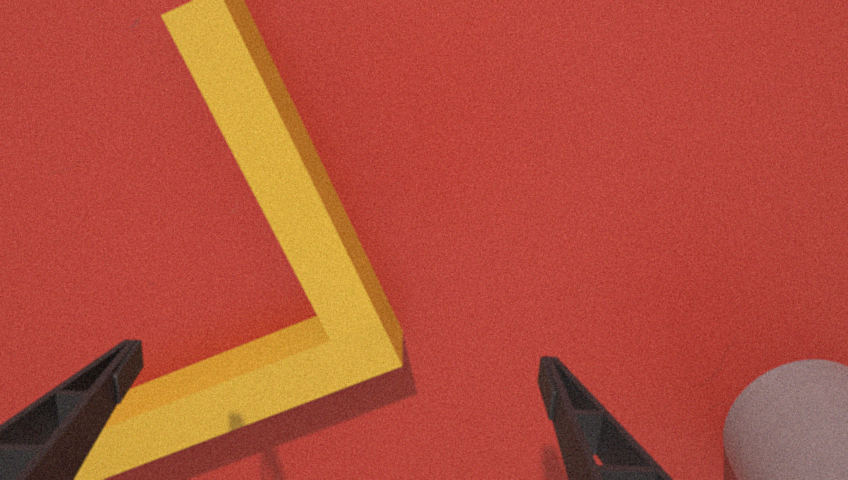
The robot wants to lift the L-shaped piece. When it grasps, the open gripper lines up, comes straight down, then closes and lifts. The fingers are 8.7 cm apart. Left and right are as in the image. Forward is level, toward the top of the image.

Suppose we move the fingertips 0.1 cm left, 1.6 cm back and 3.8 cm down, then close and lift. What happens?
The fingers miss it, and close on air.

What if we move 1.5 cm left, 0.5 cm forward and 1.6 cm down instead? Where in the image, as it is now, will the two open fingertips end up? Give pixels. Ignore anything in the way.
[100, 300] and [468, 316]

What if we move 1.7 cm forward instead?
[132, 282] and [542, 300]

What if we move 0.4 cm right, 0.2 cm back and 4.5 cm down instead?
[212, 276] and [526, 290]

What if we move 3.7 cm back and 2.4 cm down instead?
[190, 430] and [516, 442]

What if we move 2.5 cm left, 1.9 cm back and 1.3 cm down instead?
[65, 396] and [423, 410]
